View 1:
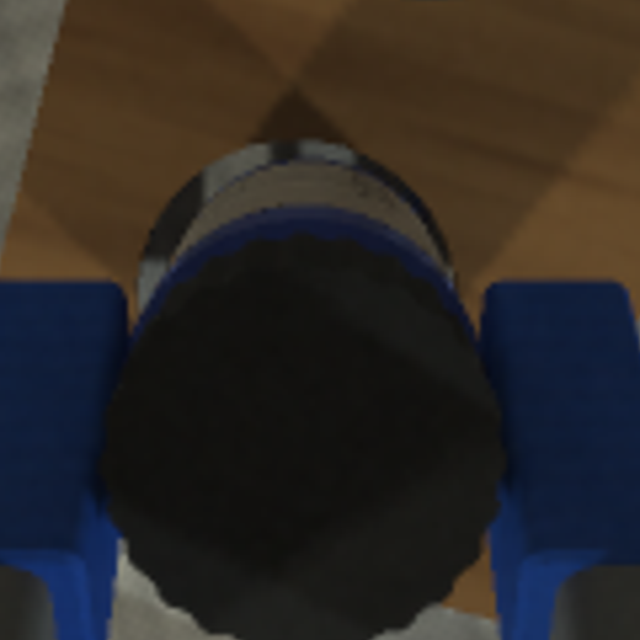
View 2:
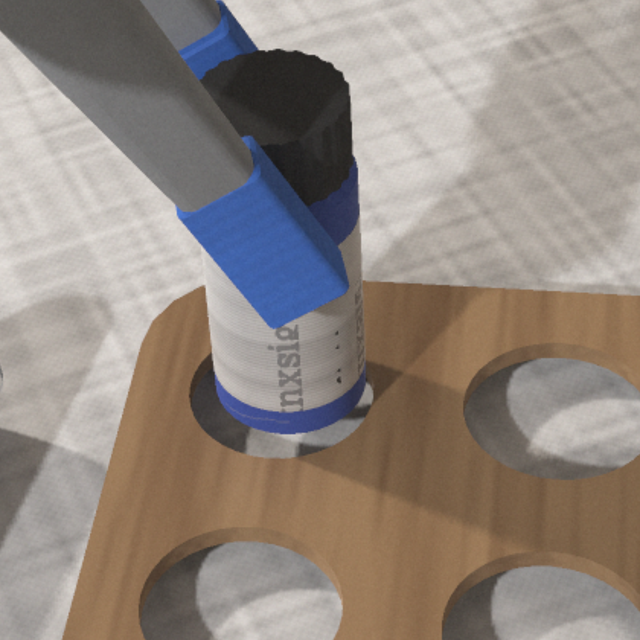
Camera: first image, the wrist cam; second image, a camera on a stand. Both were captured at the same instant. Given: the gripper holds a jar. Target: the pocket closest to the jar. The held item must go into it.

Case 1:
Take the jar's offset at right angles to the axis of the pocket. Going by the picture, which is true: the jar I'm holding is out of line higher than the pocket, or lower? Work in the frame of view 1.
higher

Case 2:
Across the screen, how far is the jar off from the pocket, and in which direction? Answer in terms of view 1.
1.0 mm to the right

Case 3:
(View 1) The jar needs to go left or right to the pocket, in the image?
Left

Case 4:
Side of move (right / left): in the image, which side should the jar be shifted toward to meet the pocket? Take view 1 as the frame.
Left
